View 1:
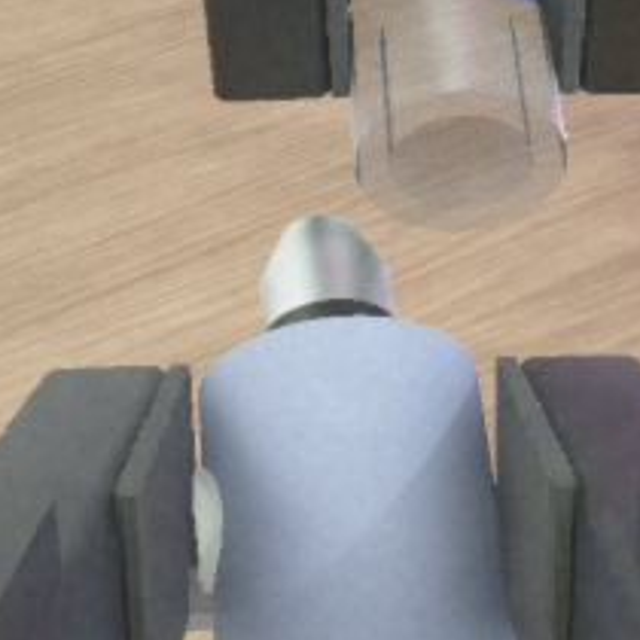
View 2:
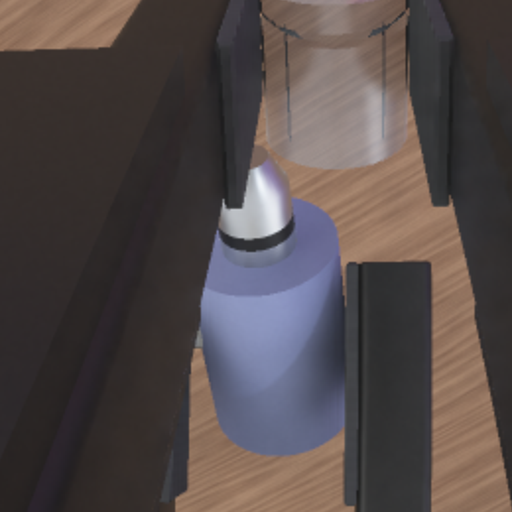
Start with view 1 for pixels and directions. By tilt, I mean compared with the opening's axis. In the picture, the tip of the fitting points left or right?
left
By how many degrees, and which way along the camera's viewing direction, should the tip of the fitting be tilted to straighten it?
5° away from the camera
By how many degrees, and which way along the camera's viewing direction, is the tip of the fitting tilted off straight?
5° toward the camera
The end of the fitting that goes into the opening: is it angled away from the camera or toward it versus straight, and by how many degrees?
Toward the camera, 5°
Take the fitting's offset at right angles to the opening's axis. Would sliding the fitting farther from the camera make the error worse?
Yes
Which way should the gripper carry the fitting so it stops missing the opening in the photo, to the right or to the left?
It should carry it to the right.
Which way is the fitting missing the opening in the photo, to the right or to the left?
It's missing it to the left.
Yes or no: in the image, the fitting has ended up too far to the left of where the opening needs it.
Yes
